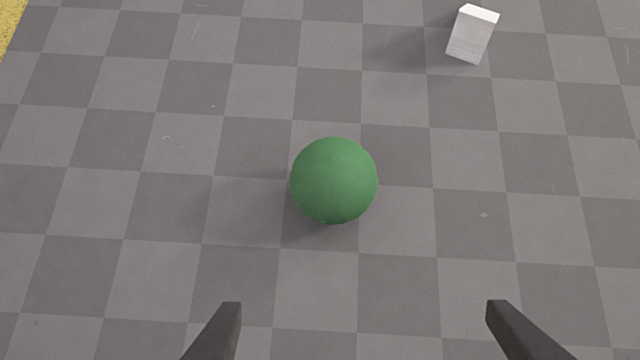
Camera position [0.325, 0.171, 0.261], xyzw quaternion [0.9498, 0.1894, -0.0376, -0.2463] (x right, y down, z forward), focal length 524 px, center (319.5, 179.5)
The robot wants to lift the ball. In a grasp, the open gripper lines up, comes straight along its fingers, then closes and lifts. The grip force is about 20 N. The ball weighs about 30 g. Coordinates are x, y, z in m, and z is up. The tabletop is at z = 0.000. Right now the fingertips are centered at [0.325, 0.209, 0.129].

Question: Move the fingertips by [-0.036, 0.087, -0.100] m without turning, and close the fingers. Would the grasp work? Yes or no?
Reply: Yes

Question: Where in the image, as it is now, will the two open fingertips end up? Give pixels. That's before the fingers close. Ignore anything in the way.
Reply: [275, 177] and [397, 176]

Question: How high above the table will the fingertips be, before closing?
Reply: 0.029 m

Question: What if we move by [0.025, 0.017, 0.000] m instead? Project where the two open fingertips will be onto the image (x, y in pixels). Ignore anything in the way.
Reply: [359, 288] and [595, 286]

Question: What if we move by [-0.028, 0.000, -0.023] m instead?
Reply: [166, 297] and [373, 295]

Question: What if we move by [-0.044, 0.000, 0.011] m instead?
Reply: [74, 231] and [325, 230]

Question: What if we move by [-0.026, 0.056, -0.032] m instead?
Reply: [255, 164] and [426, 163]

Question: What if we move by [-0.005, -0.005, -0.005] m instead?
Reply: [217, 327] and [456, 325]

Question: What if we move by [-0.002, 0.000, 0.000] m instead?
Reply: [233, 309] and [477, 307]

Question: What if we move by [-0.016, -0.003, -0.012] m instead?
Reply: [188, 311] and [413, 309]

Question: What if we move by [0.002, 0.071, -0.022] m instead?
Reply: [343, 144] and [518, 144]
